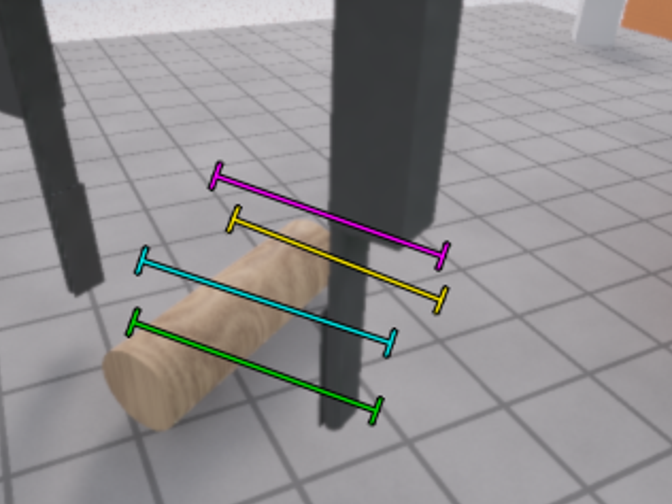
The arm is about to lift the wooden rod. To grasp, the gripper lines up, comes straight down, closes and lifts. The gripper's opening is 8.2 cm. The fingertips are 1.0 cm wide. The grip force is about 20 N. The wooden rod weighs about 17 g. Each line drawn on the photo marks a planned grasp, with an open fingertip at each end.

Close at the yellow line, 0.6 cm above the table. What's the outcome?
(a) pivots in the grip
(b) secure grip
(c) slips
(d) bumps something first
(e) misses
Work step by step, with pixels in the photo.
Open fingertips: [233, 219] and [440, 300]
Way in: clear.
Between the pads: nothing. They close 0.3 cm to the side of it.
Answer: e
